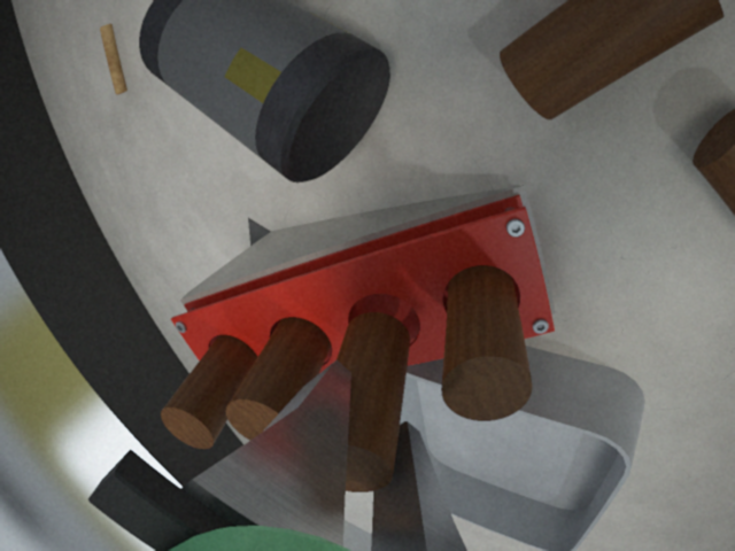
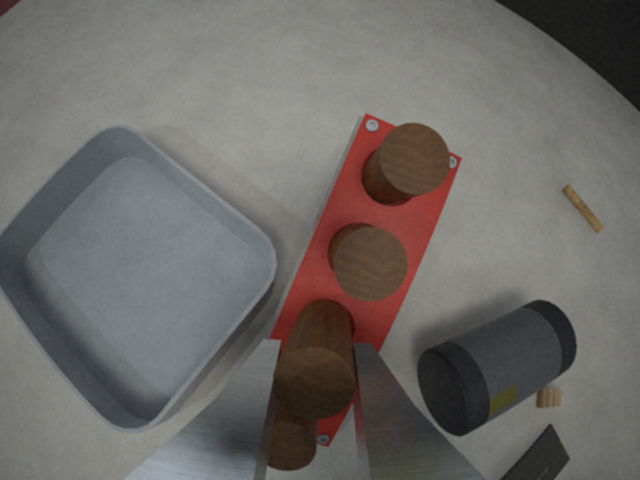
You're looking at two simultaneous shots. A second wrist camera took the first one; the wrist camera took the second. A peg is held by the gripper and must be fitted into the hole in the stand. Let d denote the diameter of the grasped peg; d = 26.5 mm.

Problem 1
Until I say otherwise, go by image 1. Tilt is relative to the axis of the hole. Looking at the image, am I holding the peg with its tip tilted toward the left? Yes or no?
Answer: Yes
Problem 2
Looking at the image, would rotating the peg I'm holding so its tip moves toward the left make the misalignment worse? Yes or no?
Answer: Yes
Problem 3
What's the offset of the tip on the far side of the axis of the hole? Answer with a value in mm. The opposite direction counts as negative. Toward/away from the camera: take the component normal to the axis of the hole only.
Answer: 3.1
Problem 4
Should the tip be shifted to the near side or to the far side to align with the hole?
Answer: Near side
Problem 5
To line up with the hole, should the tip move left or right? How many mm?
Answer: Right, 0.8 mm
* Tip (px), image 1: (377, 339)
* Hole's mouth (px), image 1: (383, 324)
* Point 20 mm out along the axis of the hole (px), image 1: (374, 356)
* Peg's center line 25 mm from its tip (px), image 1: (367, 382)
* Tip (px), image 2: (323, 326)
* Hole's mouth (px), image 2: (325, 328)
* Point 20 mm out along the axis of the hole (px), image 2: (324, 341)
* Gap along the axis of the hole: 6.1 mm
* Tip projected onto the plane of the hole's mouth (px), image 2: (323, 322)
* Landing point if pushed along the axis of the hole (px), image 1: (380, 330)
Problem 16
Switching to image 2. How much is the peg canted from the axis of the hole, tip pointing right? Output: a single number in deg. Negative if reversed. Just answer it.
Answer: 2
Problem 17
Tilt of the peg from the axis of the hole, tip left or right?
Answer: Right
